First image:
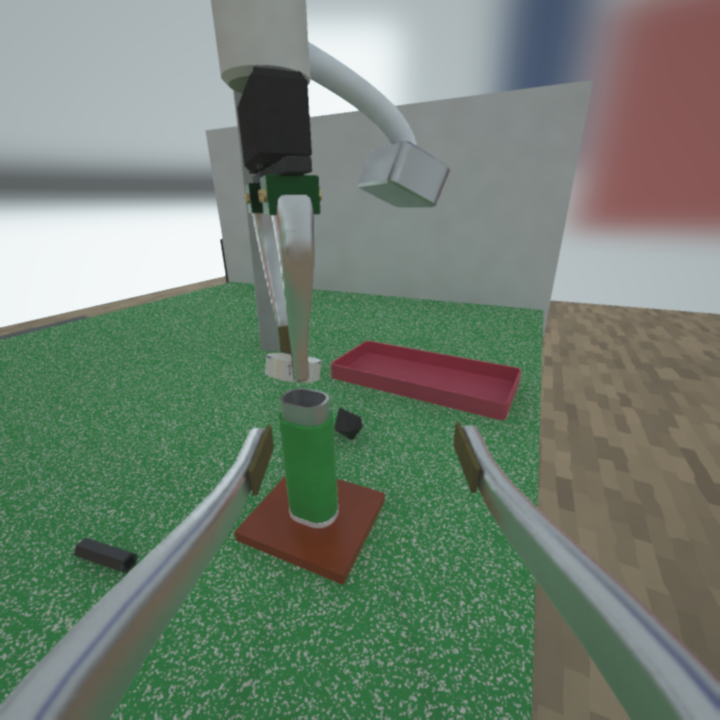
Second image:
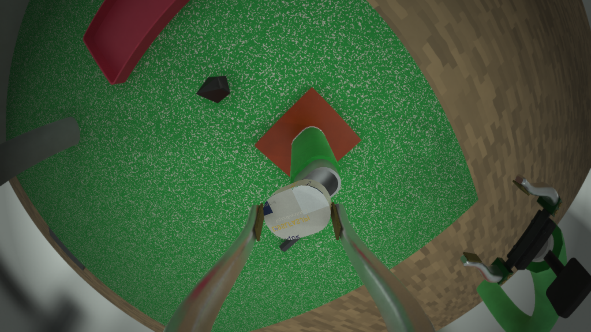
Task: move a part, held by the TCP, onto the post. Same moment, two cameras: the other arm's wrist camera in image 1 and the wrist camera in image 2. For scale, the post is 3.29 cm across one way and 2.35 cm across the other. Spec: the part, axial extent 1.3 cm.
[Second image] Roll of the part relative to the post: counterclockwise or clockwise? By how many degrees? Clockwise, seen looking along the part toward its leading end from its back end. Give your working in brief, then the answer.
Across its leading end, its midline runs from (289, 184) to (309, 225)
Matched to the post, that would run from (283, 188) to (316, 222)
So it's rolled about 19° clockwise
=> clockwise, 19 degrees
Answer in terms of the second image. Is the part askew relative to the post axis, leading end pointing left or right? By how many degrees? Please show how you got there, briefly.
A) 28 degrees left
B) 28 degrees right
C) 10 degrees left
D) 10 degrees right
Leading end at (299, 205)
10 mm back along its center line: (296, 212)
If it were straight, that would be at (300, 215)
The difference has a component of 3.1 px left
At about 1.76 px/mm, that's 3.1 / 1.76 = 1.8 mm
Its back end leans asin(1.8 / 10) = 10° that way, so its leading end points right
=> D
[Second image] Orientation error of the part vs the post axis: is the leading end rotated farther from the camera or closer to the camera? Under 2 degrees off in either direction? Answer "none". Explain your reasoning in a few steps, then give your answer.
Leading end at (299, 205)
10 mm back along its center line: (296, 212)
If it were straight, that would be at (300, 215)
The difference has a component of 3.2 px closer to the camera
At about 1.41 px/mm, that's 3.2 / 1.41 = 2.3 mm
Its back end leans asin(2.3 / 10) = 13° that way, so its leading end points farther from the camera
=> farther
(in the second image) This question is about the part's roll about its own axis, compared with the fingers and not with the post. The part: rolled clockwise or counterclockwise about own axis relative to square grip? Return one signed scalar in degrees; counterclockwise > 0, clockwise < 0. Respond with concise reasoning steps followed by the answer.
Across its leading end, its midline runs from (289, 184) to (309, 225)
Square in the fingers, that would run from (299, 182) to (300, 226)
So it's rolled about 24° counterclockwise
=> 24
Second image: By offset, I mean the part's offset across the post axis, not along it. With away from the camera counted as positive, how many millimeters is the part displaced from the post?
3.7 mm
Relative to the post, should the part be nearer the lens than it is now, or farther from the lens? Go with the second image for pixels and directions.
Nearer
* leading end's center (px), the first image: (292, 376)
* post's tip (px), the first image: (304, 397)
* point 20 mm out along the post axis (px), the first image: (302, 370)
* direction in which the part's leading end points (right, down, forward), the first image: [-0.10, 0.99, 0.13]
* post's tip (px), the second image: (317, 188)
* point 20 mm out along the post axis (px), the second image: (320, 206)
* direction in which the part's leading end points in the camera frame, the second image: [0.20, -0.20, 0.96]
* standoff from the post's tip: 11.6 mm
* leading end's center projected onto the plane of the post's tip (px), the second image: (299, 195)
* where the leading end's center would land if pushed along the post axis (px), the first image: (293, 391)
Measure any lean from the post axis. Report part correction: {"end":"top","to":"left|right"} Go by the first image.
{"end":"top","to":"left"}
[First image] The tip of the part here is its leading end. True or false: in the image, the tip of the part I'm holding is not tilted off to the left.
False
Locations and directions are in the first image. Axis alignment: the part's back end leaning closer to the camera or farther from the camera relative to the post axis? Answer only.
farther
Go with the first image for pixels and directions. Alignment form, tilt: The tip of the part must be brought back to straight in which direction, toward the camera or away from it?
The tip must be brought back 14° away from the camera.
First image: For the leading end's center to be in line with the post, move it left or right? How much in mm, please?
right, 7.0 mm
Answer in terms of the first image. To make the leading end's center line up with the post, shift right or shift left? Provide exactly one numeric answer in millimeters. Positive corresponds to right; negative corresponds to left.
7.0
